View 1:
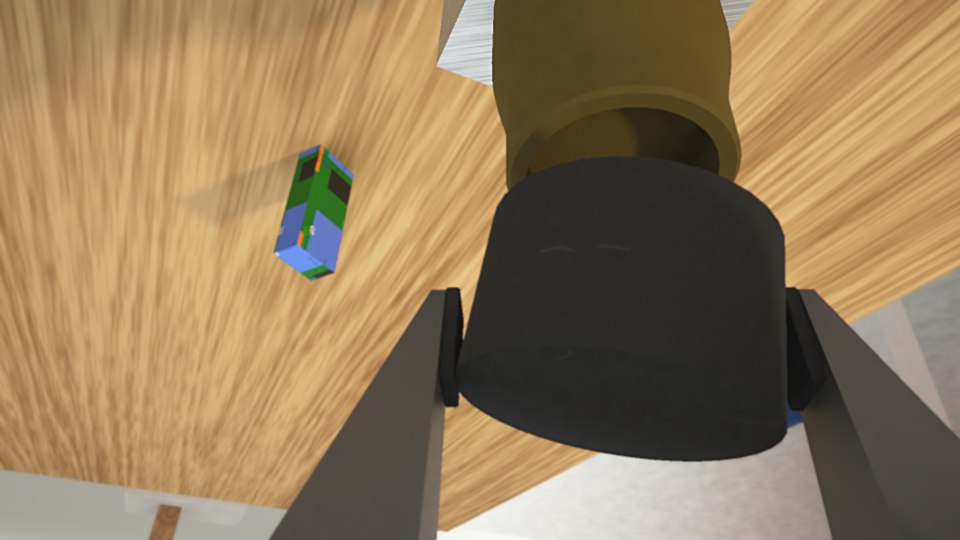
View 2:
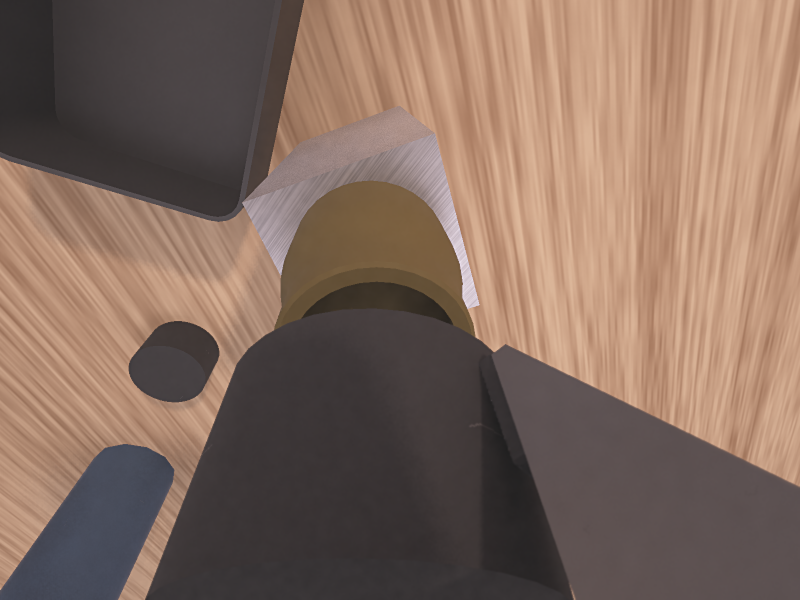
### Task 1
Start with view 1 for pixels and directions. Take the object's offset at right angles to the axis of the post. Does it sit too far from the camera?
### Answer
No.
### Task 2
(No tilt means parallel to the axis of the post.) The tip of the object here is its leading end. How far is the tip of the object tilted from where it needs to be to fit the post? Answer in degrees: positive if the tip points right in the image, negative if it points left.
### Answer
+11°
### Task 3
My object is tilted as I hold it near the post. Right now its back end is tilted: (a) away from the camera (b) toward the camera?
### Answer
a
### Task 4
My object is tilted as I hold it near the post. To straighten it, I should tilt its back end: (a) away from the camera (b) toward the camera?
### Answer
b
